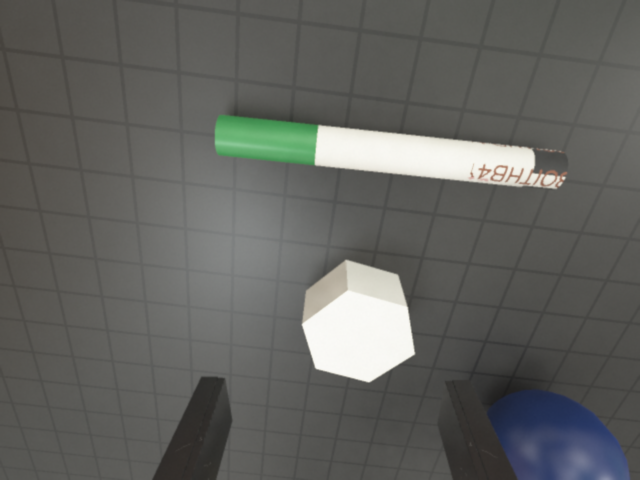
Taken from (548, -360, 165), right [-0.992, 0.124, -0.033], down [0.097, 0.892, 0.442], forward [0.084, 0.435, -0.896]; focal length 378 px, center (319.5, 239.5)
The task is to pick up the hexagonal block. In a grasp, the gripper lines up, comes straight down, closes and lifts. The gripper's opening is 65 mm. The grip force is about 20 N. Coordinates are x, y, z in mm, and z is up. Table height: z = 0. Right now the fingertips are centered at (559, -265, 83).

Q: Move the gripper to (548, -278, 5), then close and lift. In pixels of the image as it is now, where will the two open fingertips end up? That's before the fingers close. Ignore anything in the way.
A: (285, 243) and (422, 243)

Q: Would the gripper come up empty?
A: Yes
